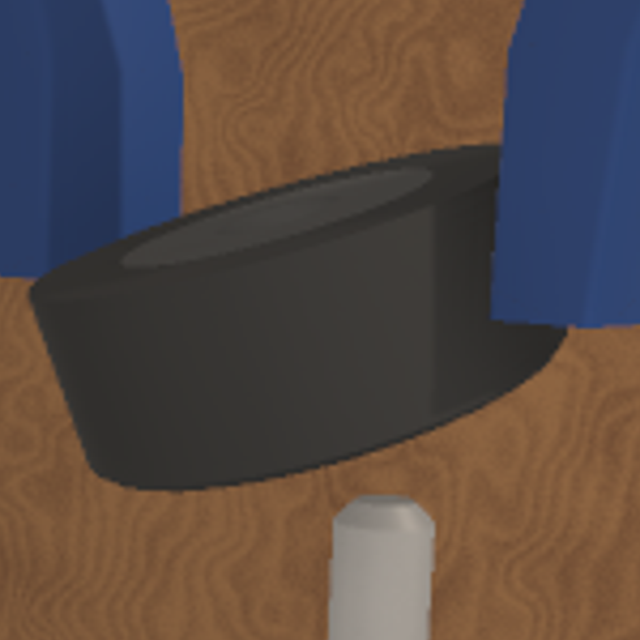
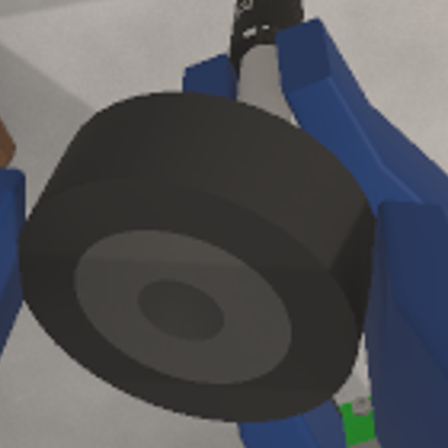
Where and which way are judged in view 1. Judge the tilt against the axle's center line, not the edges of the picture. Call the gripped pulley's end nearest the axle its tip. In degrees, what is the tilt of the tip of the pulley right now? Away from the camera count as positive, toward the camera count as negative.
+10°

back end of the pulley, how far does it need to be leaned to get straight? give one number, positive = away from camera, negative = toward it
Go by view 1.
+10°

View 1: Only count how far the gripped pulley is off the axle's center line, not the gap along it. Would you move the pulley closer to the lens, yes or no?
Yes

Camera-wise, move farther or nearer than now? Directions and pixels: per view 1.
Nearer

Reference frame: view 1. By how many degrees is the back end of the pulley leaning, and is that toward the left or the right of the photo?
19°, toward the left.

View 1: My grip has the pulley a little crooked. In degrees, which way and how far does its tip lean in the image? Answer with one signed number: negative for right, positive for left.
-19°

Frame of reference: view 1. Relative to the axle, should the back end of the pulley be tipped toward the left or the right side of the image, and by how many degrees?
Toward the right side, 19 degrees

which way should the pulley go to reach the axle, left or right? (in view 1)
right

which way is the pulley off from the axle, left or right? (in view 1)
left
